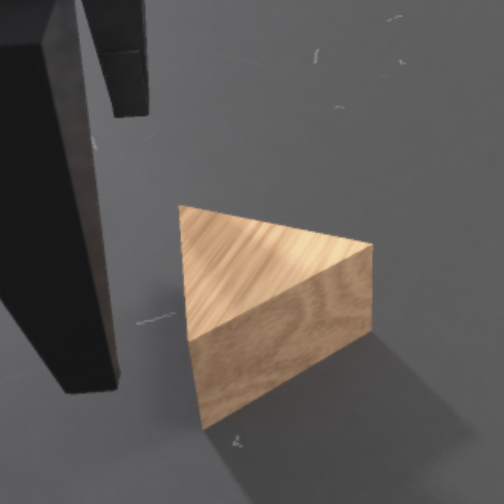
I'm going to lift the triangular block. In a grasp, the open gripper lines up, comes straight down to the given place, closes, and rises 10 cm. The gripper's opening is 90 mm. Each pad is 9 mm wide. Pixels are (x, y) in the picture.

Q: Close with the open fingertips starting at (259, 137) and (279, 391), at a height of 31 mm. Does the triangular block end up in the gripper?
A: No
